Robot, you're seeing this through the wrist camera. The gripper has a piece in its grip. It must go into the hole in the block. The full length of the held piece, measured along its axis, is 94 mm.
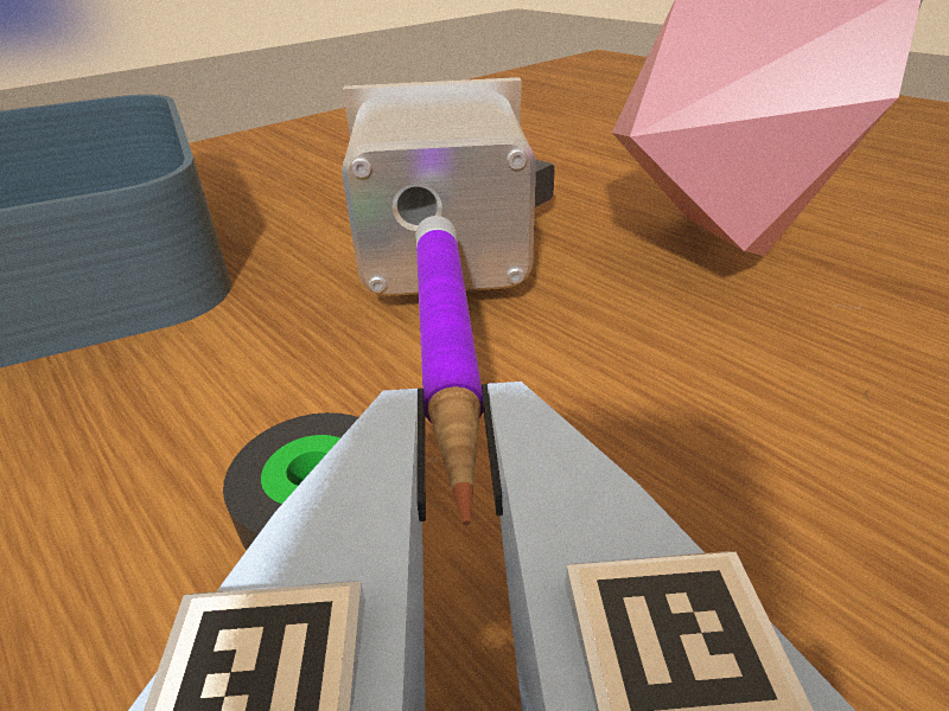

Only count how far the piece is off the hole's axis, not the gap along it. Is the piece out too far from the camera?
Yes
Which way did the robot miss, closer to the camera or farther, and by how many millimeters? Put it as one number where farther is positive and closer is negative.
+2.1 mm
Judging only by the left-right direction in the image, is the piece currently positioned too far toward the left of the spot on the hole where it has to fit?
No
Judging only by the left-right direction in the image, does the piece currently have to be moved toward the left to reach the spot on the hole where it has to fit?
Yes
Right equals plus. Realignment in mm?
-4.6 mm
